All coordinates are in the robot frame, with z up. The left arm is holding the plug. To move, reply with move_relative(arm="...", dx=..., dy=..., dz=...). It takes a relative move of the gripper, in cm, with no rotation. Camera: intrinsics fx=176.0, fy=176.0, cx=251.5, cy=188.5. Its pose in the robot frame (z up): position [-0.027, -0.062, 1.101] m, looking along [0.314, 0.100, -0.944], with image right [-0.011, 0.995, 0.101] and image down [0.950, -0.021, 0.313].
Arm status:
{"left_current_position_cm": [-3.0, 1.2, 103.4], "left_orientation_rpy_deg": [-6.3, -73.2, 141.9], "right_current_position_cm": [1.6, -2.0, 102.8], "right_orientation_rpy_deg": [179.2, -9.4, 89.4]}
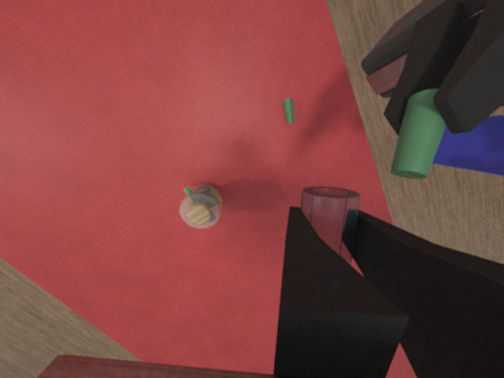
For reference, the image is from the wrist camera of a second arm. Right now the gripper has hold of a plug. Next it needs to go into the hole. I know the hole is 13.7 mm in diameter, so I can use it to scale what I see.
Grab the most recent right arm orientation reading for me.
[179.2, -9.4, 89.4]
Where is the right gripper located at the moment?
[1.6, -2.0, 102.8]
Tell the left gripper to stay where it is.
move_relative(arm="left", dx=0.0, dy=0.0, dz=0.0)
